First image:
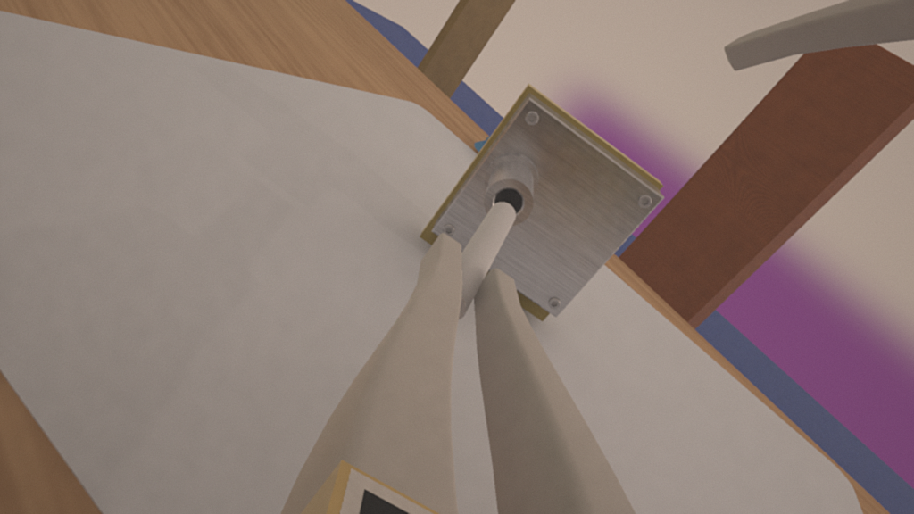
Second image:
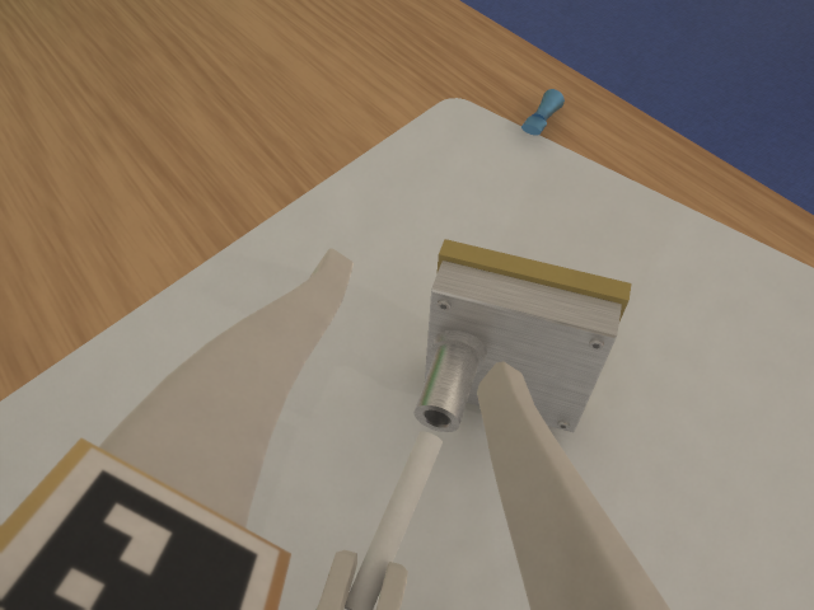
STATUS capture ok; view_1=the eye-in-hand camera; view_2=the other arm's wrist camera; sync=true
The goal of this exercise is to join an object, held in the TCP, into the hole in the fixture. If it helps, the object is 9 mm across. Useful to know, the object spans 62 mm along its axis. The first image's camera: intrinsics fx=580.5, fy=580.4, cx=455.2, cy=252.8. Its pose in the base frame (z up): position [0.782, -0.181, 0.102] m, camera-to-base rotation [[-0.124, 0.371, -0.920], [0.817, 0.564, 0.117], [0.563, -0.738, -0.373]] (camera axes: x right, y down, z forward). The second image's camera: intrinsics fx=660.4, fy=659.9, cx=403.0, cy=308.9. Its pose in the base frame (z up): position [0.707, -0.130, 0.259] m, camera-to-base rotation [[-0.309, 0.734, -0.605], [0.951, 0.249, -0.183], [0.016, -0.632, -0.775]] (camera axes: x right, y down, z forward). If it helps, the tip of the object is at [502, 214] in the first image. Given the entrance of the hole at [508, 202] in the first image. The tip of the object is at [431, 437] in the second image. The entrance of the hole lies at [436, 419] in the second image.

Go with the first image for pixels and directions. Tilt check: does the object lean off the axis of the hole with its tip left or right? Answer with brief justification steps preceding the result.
Tip at [502, 214]
30 mm back along its center line: [481, 251]
If it were straight, that would be at [497, 246]
The difference has a component of 15.8 px left
At about 3.43 px/mm, that's 15.8 / 3.43 = 4.6 mm
Its tail end leans asin(4.6 / 30) = 9° that way, so its tip points right
Final answer: right
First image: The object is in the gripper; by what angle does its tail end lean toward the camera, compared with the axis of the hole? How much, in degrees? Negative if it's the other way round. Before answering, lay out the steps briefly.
Tip at [502, 214]
30 mm back along its center line: [481, 251]
If it were straight, that would be at [497, 246]
The difference has a component of 8.0 px away from the camera
At about 3.18 px/mm, that's 8.0 / 3.18 = 2.5 mm
Its tail end leans asin(2.5 / 30) = 5° that way, so its tip points toward the camera
Final answer: -5
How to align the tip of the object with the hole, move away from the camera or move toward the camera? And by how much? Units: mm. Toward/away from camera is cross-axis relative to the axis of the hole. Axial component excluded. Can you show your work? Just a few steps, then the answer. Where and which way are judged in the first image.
The first image: tip at [502, 214], hole at [508, 202]
The second image: tip at [431, 437], hole at [436, 419]
Let g be the gap along the axis, d the offset away from the first image's camera, and s the offset to the right in the first image
s ≈ -1.3 mm
In the first image it looks 4.1 mm out along the axis: 0.29 g + 0.96 d + 0.01 s = 4.1
In the second image it looks 6.9 mm out along the axis: 0.87 g + 0.4 d - 0.28 s = 6.9
Solving: g = 6.4 mm, d = 2.3 mm
Final answer: toward, 2.3 mm
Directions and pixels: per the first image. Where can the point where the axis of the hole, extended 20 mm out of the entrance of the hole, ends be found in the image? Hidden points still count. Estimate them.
[505, 221]
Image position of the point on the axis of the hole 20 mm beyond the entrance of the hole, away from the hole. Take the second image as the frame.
[420, 467]
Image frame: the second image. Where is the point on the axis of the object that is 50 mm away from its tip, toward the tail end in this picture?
[372, 574]
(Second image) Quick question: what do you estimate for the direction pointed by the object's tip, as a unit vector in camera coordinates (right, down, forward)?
[0.40, -0.79, 0.46]
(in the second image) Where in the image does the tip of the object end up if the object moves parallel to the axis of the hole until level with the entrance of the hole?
[436, 422]
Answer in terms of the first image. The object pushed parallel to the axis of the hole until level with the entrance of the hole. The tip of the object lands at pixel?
[503, 208]
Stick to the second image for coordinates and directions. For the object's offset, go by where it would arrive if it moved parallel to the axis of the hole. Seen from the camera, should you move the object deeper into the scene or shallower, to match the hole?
Shallower
